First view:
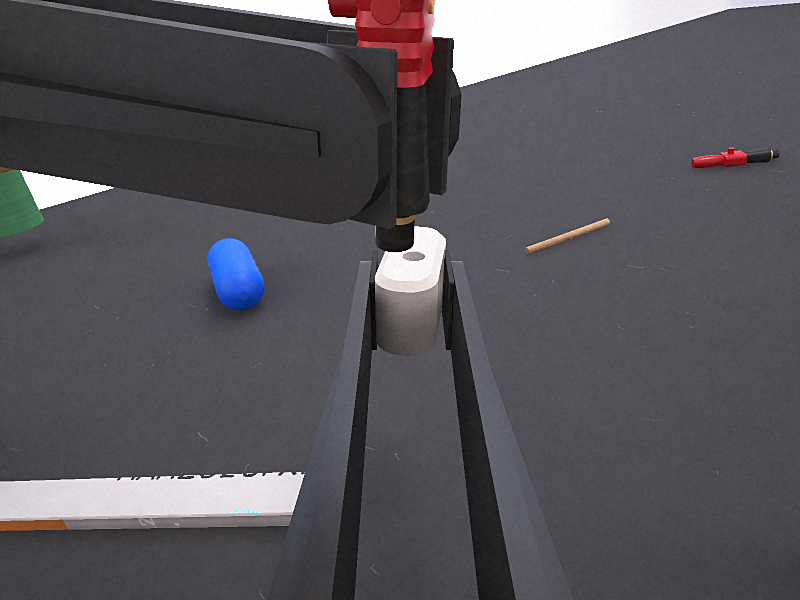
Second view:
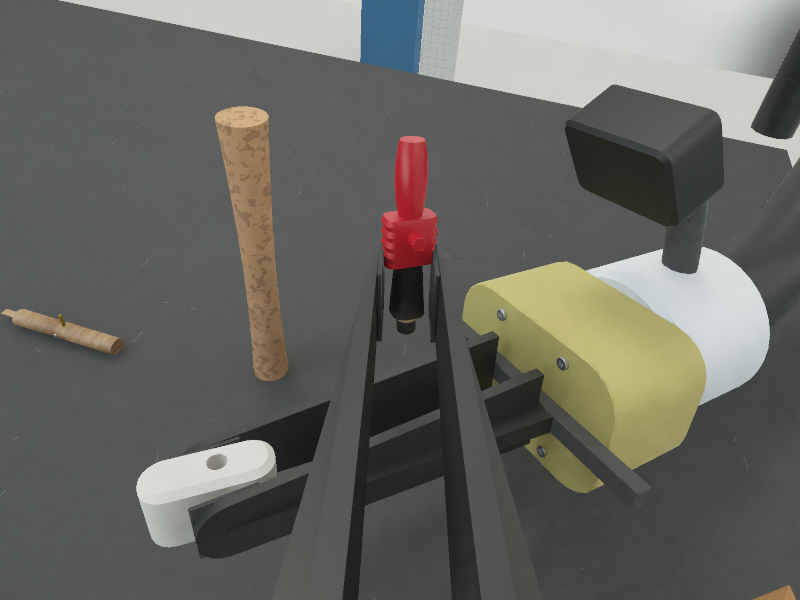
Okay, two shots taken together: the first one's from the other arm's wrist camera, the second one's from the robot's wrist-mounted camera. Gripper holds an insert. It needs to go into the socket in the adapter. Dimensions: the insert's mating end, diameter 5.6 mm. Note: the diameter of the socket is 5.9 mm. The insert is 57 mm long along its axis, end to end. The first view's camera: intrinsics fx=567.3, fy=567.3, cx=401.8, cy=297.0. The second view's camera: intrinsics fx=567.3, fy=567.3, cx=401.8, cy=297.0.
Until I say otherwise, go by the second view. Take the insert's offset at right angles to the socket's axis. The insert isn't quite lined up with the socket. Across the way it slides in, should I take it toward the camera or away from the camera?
toward

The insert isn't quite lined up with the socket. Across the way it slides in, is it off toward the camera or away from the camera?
away

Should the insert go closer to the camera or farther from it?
Closer

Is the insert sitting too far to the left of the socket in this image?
No
